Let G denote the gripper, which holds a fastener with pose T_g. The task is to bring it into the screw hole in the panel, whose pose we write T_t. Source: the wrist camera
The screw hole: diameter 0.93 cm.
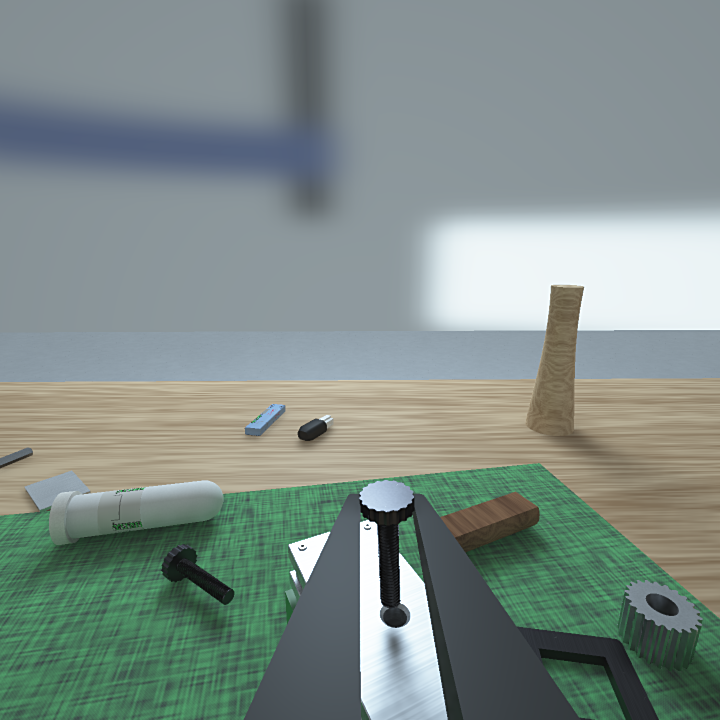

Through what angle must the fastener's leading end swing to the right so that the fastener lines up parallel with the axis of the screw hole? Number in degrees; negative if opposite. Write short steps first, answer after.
Leading end at [390, 600]
30 mm back along its center line: [388, 532]
If it were straight, that would be at [392, 532]
The difference has a component of 4.1 px to the left
At about 2.79 px/mm, that's 4.1 / 2.79 = 1.5 mm
Its tail end leans asin(1.5 / 30) = 3° that way, so its leading end points to the right
Final answer: -3

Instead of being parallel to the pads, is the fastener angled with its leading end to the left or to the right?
Right

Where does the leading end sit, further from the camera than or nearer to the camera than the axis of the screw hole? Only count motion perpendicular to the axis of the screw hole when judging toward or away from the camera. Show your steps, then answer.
Leading end at [390, 600], screw hole at [395, 614]
Gap along the axis ≈ 7.4 mm
Pushed straight in, it lands at [390, 616]
Its miss has a component of 2.0 px nearer to the camera
Scale that way ≈ 2.2 px/mm
Offset = 2.0 / 2.2 = 0.9 mm
Final answer: Nearer

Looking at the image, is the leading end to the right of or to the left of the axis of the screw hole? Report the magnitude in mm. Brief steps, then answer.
Leading end at [390, 600], screw hole at [395, 614]
Gap along the axis ≈ 7.4 mm
Pushed straight in, it lands at [390, 616]
Its miss has a component of 4.9 px to the left
Scale that way ≈ 2.62 px/mm
Offset = 4.9 / 2.62 = 1.9 mm
Final answer: 1.9 mm left

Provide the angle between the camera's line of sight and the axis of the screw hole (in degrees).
44

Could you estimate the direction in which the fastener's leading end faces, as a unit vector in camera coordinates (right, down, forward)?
[0.05, 0.96, 0.27]

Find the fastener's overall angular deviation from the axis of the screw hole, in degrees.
3
